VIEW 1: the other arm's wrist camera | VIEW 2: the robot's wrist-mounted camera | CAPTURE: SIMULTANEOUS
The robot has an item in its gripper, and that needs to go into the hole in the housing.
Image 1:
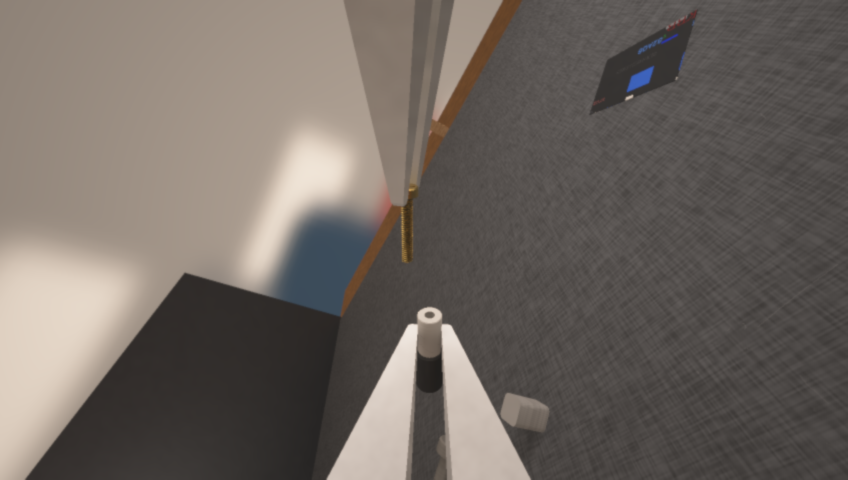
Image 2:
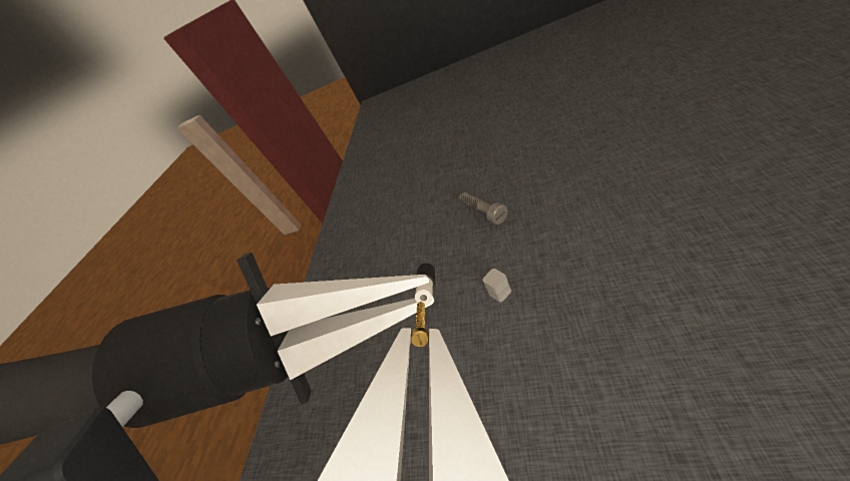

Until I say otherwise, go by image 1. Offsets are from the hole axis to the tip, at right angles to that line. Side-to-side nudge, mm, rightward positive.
10 mm

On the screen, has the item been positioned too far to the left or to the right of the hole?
It has been positioned too far to the left.

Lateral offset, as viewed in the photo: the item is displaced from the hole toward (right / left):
Left

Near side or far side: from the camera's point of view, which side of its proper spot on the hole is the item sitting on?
Far side
